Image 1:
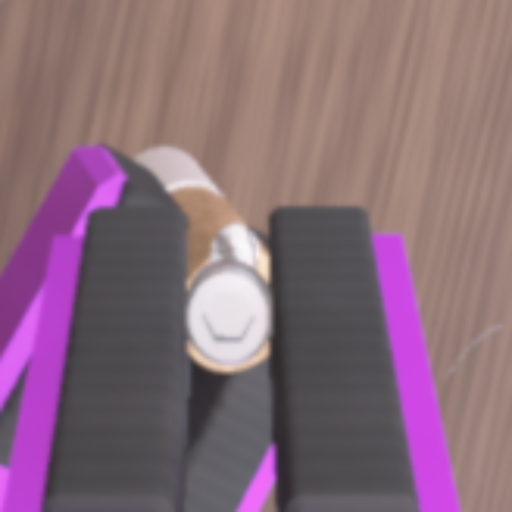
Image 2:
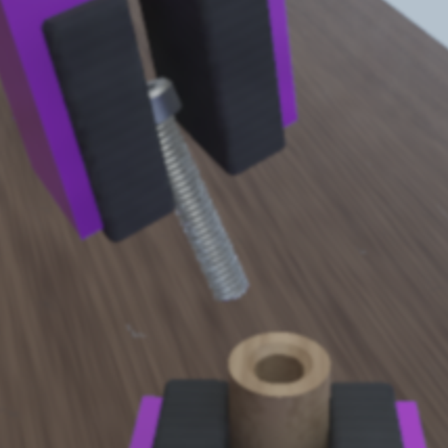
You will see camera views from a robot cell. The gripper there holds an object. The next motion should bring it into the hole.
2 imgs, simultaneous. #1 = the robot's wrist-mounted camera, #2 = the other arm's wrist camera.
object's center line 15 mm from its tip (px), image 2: [178, 172]

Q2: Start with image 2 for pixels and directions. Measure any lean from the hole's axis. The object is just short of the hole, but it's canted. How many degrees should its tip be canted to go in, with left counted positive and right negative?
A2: +22°

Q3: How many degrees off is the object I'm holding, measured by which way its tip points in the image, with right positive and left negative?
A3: 22°
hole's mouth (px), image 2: [279, 362]
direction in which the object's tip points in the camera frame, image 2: [0.37, 0.90, 0.21]

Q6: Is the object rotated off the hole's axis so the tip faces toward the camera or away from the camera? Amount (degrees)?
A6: 2 degrees toward

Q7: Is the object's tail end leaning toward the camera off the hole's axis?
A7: no
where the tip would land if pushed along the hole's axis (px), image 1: [219, 226]
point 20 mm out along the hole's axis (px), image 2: [281, 186]
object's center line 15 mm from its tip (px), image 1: [231, 286]
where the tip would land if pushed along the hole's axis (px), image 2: [232, 331]
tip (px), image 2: [232, 291]
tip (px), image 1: [235, 248]
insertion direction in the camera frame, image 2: [-0.01, 0.97, 0.25]
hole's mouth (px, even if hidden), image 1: [235, 309]

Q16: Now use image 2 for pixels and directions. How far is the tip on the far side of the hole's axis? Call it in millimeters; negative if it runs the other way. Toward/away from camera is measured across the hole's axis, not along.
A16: 5.6
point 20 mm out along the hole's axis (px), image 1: [314, 427]

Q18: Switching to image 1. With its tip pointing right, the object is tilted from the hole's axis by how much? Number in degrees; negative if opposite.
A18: 18
